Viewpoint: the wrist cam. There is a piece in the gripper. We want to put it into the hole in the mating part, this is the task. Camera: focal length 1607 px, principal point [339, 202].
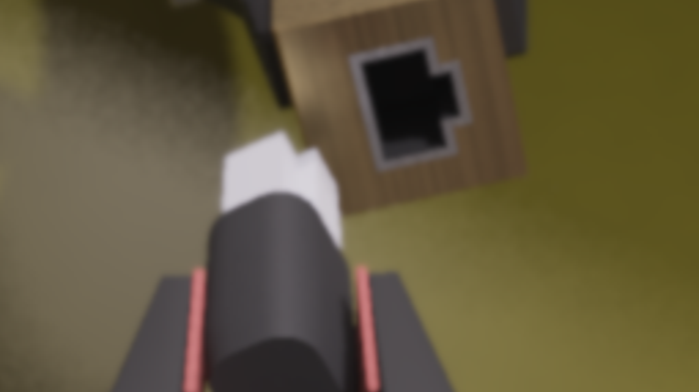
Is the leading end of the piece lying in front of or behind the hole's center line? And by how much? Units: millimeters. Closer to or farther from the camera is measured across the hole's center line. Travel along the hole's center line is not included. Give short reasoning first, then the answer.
Tip at [279, 187], hole at [404, 105]
Gap along the axis ≈ 6.3 mm
Pushed straight in, it lands at [278, 161]
Its miss has a component of 43.7 px away from the viewer
Scale that way ≈ 8.31 px/mm
Offset = 43.7 / 8.31 = 5.3 mm
Answer: Behind, 5.3 mm

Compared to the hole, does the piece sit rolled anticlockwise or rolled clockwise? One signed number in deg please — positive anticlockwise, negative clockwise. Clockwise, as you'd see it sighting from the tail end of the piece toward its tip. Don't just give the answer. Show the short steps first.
Across its tip, its midline runs from [242, 204] to [316, 170]
Matched to the hole, that would run from [238, 196] to [319, 178]
So it's rolled about 13° anticlockwise
Answer: +13

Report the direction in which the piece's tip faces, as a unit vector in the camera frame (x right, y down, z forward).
[-0.04, -0.46, 0.89]

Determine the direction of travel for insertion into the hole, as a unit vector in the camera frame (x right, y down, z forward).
[-0.04, -0.46, 0.89]

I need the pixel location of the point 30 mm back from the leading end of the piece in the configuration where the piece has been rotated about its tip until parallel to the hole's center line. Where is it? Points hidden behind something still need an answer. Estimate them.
[281, 339]

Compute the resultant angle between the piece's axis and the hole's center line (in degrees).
0 deg
